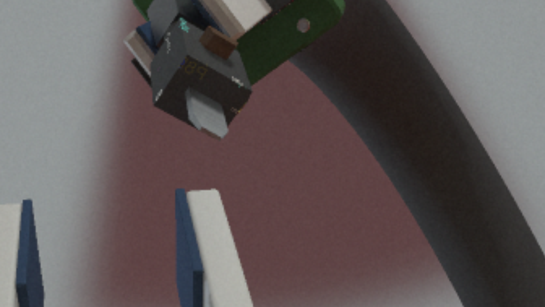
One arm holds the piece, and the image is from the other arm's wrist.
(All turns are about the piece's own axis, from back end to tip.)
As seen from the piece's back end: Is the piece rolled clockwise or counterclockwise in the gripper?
clockwise
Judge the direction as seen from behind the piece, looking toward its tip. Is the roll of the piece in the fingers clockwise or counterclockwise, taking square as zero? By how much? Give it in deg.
17° clockwise
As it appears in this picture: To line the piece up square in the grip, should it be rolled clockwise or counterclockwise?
clockwise
